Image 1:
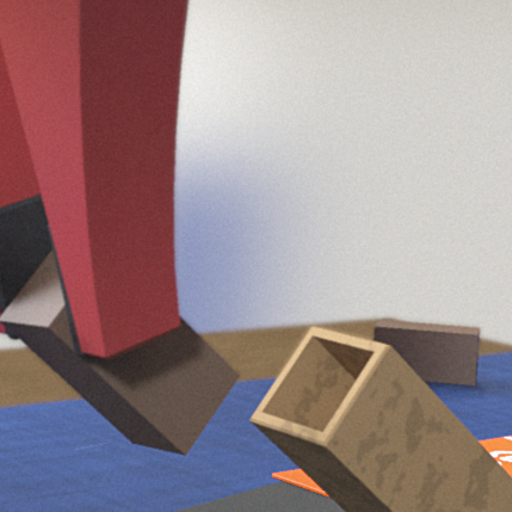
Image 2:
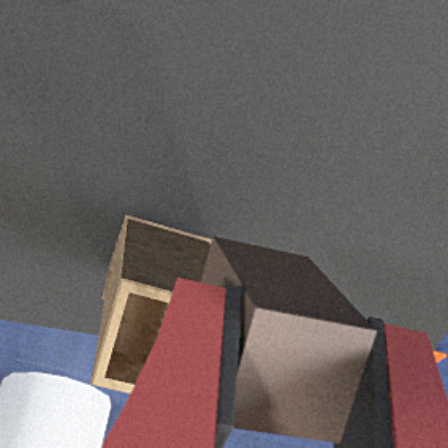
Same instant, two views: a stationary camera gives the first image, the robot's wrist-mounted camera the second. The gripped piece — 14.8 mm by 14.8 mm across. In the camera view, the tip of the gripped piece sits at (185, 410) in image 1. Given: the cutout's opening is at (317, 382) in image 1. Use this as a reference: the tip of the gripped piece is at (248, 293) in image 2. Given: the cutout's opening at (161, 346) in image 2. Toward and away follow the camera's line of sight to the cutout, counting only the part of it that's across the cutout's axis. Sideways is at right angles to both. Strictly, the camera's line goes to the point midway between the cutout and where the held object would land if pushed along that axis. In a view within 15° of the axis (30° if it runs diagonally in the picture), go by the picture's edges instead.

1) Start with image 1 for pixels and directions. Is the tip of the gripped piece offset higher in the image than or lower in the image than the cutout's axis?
Lower
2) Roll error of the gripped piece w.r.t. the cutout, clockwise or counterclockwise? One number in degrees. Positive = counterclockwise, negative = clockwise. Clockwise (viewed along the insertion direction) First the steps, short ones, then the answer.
Across its tip, its midline runs from (158, 449) to (212, 371)
Matched to the cutout, that would run from (157, 449) to (214, 371)
So it's rolled about 3° counterclockwise
Answer: +3
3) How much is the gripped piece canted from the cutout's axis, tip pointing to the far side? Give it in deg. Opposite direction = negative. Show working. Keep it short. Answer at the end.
Tip at (185, 410)
30 mm back along its center line: (54, 284)
If it were straight, that would be at (58, 293)
The difference has a component of 10.7 px to the far side
At about 3.48 px/mm, that's 10.7 / 3.48 = 3.1 mm
Its rear end leans asin(3.1 / 30) = 6° that way, so its tip points to the near side
Answer: -6
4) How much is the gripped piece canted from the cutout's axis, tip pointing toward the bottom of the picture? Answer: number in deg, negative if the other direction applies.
+1
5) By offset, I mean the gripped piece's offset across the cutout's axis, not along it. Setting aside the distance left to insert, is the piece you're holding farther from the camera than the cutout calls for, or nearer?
Farther
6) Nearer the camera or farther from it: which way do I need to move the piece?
Nearer the camera.
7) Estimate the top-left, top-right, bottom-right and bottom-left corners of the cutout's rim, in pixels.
(312, 335), (375, 351), (322, 432), (261, 412)
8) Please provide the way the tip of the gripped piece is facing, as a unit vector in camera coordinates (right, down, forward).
[0.58, 0.65, 0.48]
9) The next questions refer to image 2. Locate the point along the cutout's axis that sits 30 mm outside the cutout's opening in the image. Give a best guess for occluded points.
(166, 422)
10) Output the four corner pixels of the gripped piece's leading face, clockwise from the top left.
(212, 236), (308, 256), (281, 346), (188, 330)
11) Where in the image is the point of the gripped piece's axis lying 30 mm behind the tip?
(299, 377)
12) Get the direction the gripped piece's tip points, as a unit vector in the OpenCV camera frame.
[-0.24, -0.33, 0.91]
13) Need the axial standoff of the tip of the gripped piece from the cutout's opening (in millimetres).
11.4 mm
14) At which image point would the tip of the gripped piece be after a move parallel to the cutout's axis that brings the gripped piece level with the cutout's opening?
(240, 274)
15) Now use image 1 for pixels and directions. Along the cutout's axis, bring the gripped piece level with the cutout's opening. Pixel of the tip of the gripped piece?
(230, 450)
